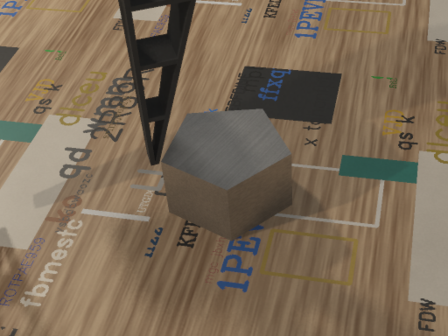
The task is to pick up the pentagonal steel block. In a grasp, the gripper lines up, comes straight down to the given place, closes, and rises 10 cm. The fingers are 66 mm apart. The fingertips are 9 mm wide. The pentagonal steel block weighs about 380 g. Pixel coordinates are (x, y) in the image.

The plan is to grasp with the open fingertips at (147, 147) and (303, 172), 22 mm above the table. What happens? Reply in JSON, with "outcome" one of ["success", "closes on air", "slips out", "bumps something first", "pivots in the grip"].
{"outcome": "success"}
